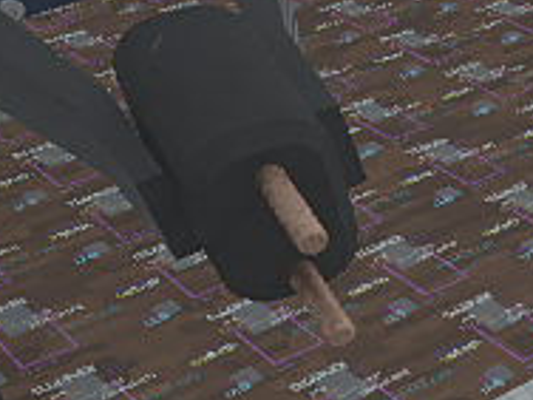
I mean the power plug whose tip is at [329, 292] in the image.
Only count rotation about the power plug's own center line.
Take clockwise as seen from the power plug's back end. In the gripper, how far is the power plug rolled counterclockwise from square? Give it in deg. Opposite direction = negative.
4.2

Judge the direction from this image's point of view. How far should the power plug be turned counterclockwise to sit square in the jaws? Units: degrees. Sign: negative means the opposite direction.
4.2
